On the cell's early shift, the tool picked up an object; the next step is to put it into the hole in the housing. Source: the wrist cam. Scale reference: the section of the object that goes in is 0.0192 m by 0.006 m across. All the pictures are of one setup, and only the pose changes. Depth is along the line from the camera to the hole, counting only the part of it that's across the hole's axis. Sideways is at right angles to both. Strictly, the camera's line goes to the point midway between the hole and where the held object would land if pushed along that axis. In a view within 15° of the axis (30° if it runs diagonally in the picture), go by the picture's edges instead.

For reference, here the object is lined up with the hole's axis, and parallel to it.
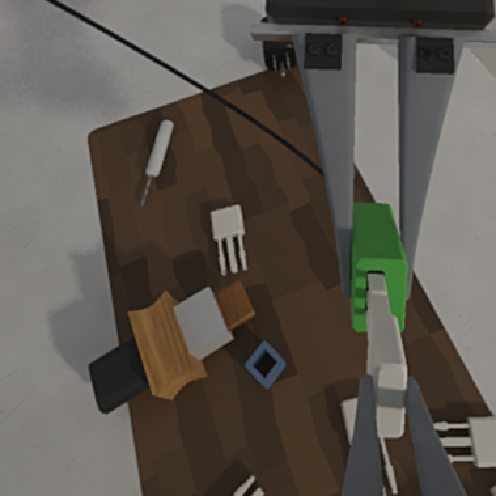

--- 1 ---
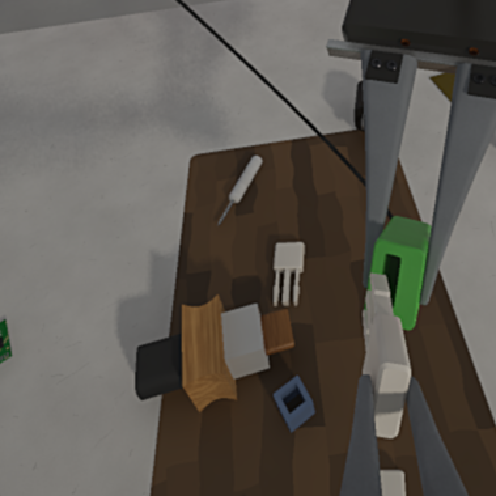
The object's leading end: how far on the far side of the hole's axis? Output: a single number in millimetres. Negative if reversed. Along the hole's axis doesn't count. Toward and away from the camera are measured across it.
5.5
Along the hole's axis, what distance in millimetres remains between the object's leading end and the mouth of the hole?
6.0 mm

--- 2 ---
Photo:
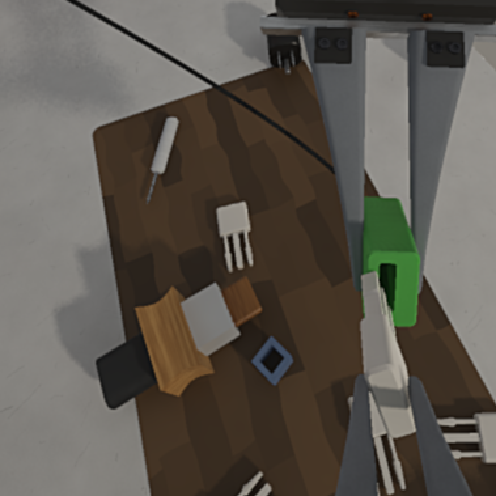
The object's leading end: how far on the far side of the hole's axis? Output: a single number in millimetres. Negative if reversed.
1.3
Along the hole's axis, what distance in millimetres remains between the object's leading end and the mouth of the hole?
0.3 mm

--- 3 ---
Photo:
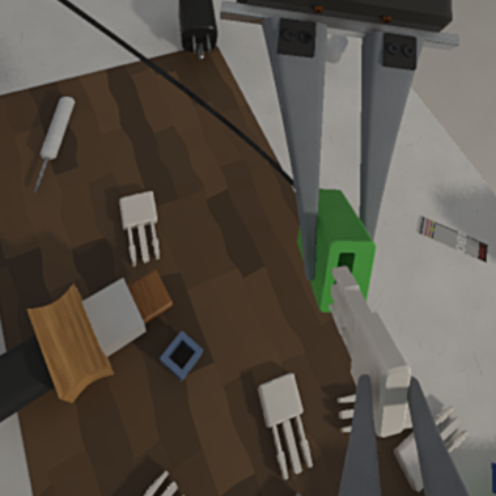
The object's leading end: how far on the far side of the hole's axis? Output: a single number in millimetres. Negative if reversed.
-3.6
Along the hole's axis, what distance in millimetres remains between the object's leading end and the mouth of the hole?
9.1 mm

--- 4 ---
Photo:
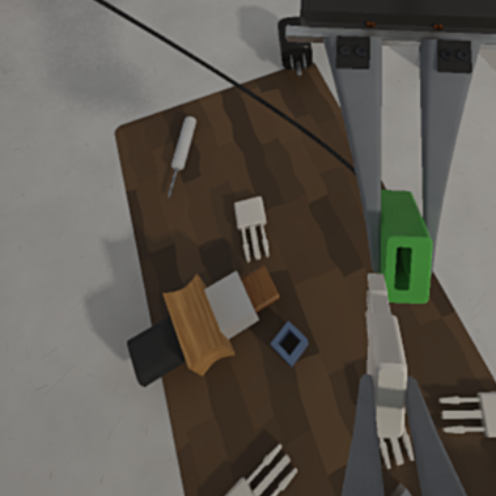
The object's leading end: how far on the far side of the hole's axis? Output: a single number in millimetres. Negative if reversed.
-5.7
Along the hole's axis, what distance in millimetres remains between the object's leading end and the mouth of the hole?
22.5 mm

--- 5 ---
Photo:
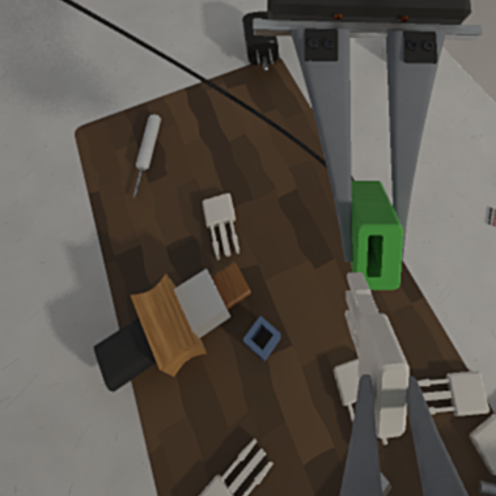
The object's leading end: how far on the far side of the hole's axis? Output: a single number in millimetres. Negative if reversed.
-3.4
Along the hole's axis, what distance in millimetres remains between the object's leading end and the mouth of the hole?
25.9 mm

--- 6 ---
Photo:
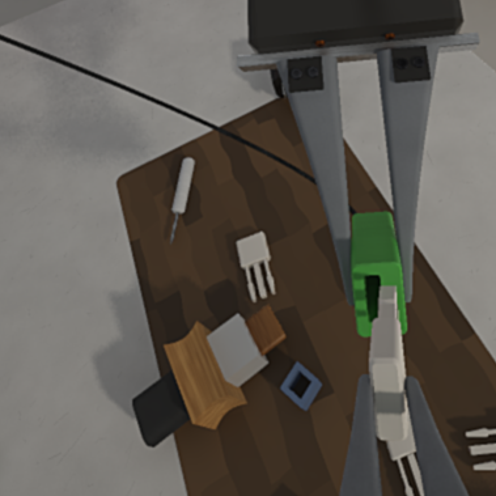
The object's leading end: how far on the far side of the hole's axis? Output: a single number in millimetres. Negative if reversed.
-0.8
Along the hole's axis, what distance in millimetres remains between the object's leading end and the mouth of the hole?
8.2 mm

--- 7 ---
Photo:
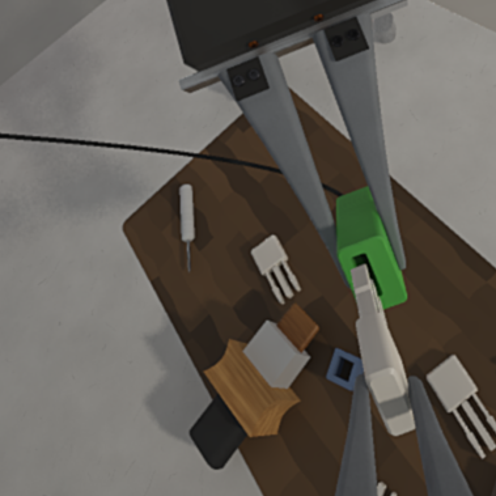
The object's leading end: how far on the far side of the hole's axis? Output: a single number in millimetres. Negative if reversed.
-2.8
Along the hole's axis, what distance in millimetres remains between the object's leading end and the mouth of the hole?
9.7 mm
